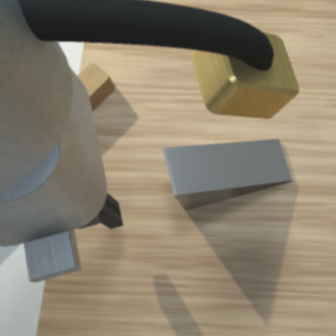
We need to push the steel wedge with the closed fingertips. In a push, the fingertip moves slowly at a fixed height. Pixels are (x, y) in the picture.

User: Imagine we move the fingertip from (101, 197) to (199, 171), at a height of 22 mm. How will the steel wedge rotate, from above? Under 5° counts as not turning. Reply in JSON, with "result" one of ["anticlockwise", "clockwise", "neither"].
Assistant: {"result": "neither"}
